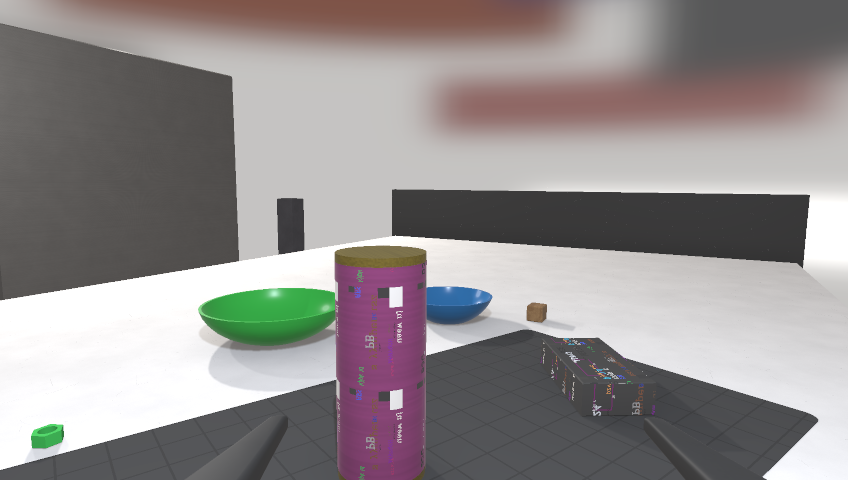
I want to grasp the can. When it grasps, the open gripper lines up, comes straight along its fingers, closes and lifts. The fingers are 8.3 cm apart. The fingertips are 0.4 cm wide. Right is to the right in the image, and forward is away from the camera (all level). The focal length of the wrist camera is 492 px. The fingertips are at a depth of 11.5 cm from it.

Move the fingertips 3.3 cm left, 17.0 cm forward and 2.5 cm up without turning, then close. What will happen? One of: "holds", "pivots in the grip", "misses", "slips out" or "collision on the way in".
misses

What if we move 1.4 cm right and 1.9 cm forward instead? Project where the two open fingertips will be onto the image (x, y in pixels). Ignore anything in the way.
[357, 388] and [663, 390]

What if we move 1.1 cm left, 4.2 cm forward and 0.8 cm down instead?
[290, 383] and [550, 384]
